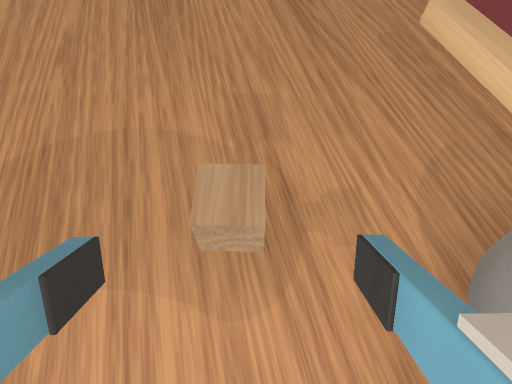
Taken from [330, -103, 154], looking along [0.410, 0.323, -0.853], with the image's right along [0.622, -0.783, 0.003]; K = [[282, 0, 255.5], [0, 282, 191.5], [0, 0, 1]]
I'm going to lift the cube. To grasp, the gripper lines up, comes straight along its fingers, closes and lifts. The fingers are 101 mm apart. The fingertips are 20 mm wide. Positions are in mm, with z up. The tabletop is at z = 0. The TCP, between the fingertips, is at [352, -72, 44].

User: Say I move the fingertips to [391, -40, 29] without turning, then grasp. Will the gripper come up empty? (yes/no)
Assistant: no

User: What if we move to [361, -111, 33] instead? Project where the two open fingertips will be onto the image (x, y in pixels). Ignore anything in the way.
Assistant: [193, 310] and [445, 307]

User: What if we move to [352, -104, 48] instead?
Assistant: [152, 310] and [437, 307]

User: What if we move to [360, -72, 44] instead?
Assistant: [118, 245] and [363, 243]

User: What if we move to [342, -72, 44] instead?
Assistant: [81, 279] and [342, 276]

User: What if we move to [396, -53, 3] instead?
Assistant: [175, 206] and [340, 205]

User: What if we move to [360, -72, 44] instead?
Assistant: [117, 245] and [363, 243]
